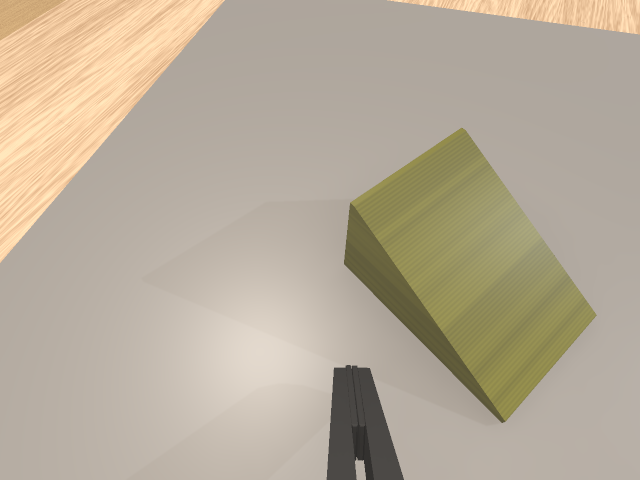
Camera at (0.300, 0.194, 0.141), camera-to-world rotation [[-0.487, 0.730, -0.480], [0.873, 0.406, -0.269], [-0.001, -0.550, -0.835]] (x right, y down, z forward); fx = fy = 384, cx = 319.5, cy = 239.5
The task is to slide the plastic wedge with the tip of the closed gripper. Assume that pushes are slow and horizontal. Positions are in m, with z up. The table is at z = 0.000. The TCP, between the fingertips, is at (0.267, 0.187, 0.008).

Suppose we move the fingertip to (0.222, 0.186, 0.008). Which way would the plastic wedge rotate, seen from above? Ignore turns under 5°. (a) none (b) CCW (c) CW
c

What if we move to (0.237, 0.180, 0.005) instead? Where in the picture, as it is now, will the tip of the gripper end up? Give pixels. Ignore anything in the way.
(370, 301)

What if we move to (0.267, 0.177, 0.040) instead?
(324, 331)

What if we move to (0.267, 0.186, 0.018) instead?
(349, 369)

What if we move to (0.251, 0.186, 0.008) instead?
(368, 338)
